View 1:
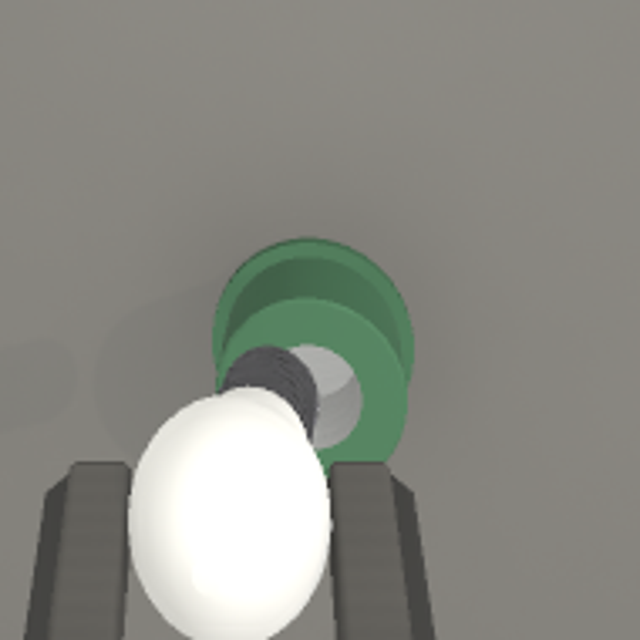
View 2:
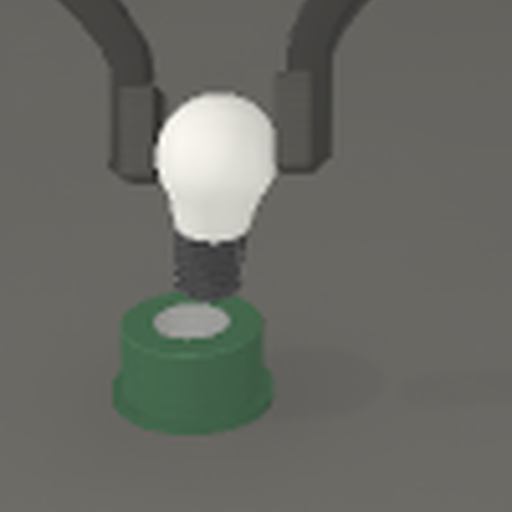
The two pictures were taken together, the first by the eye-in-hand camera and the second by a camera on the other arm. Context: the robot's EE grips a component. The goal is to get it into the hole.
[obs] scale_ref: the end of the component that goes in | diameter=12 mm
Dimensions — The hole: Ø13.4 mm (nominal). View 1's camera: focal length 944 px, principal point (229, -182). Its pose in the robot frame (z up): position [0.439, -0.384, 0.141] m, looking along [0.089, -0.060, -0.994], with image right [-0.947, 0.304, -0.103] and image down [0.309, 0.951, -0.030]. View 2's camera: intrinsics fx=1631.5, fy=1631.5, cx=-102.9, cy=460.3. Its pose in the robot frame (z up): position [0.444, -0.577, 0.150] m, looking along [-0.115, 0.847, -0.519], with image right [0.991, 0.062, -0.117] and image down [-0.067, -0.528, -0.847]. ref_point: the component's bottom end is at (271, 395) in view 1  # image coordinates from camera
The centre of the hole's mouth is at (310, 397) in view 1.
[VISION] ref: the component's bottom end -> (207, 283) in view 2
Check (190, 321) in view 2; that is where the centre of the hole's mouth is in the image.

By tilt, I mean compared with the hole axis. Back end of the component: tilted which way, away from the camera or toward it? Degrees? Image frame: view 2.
Toward the camera, 7°
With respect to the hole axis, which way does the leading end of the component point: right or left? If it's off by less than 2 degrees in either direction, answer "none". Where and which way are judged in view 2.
left
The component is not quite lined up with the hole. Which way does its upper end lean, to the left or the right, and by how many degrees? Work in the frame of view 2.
To the right, 4°
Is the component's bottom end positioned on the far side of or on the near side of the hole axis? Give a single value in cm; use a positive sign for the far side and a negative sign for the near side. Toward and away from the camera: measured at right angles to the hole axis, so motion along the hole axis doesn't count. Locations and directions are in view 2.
-0.7
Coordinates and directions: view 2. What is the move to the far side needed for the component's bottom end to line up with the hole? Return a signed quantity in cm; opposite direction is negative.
0.7
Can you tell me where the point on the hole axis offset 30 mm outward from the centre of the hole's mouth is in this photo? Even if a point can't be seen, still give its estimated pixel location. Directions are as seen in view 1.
(305, 572)
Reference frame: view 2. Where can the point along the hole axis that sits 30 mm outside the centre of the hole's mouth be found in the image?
(186, 162)
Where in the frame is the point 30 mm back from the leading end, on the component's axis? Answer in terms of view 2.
(219, 124)
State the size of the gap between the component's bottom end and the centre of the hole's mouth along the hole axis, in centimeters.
1.1 cm
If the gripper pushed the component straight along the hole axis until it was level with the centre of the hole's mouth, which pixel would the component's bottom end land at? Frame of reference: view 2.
(208, 338)
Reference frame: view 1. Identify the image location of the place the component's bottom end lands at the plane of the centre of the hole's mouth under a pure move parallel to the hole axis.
(276, 349)
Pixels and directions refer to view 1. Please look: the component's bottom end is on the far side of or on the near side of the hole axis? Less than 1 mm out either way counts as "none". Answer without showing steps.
near side
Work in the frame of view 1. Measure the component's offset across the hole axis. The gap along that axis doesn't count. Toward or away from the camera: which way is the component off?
Toward the camera
